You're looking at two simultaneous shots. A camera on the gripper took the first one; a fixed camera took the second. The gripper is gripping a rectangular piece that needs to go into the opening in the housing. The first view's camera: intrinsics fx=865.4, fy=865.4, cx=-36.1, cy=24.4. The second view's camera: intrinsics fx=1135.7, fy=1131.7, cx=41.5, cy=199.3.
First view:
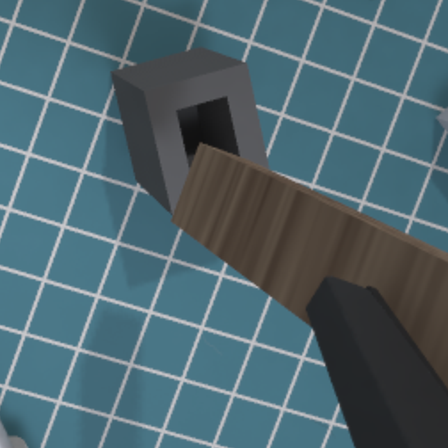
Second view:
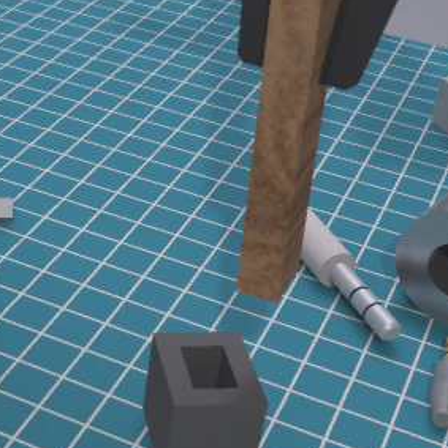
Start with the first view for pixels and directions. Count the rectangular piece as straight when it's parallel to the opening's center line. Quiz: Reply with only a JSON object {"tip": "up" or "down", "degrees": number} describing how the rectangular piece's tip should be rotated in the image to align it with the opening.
{"tip": "up", "degrees": 2}

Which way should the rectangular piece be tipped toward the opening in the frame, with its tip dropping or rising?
rising

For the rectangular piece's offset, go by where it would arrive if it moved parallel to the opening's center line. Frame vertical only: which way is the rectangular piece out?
Toward the bottom

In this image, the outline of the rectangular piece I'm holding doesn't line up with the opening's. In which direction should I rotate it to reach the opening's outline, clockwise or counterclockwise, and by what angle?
Counterclockwise, 35°.

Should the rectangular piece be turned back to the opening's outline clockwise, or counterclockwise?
counterclockwise

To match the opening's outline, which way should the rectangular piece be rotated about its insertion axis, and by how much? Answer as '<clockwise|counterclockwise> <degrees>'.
counterclockwise 35

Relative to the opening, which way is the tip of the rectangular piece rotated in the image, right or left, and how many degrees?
Left, 3 degrees

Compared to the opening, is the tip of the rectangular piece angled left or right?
Left.

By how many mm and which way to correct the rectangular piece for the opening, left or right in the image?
9.5 mm right

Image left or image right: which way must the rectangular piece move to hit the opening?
Image right
